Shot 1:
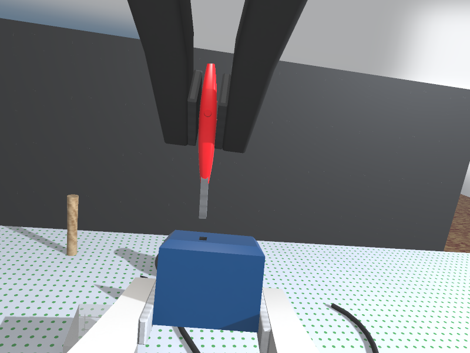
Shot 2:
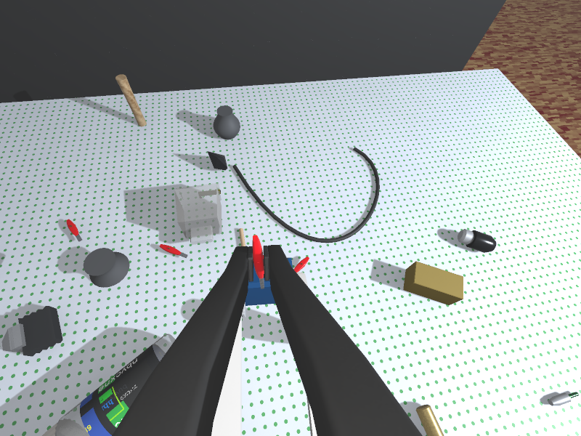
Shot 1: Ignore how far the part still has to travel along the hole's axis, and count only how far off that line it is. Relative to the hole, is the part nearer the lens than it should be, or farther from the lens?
Nearer

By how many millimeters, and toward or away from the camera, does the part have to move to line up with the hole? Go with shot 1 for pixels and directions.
10.2 mm away from the camera.

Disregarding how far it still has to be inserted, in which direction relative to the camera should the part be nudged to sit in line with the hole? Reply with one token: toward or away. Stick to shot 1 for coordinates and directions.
away

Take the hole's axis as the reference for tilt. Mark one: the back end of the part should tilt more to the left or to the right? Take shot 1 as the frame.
right

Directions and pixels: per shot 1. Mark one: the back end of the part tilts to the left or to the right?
left

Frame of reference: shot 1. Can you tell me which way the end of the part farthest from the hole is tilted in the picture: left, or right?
Left
